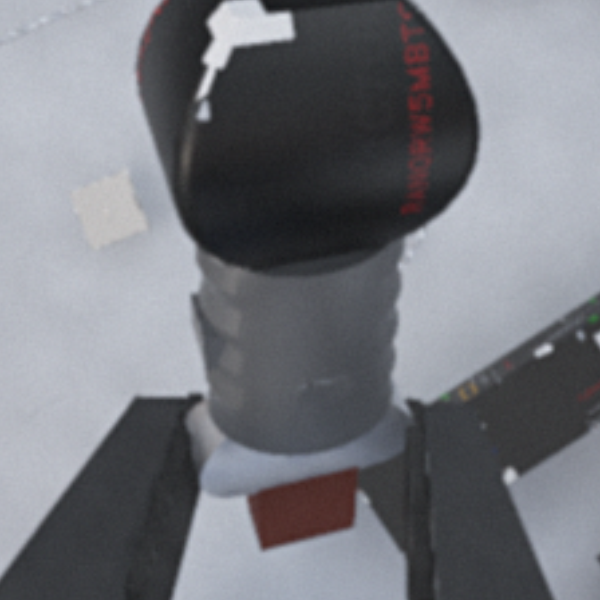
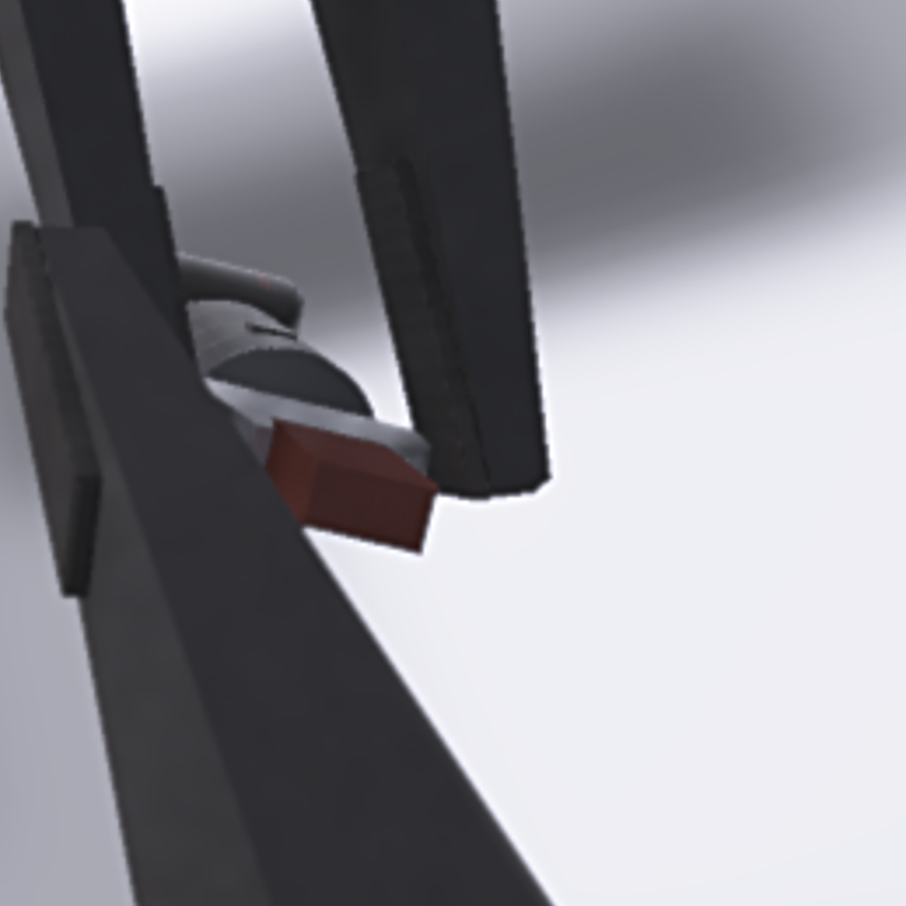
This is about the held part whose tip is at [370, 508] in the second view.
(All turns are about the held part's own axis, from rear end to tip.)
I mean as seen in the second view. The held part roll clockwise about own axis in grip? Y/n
Yes
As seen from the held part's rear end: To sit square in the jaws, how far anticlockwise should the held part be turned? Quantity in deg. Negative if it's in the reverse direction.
-19.8
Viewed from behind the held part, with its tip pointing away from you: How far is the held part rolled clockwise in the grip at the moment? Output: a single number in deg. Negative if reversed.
-19.8
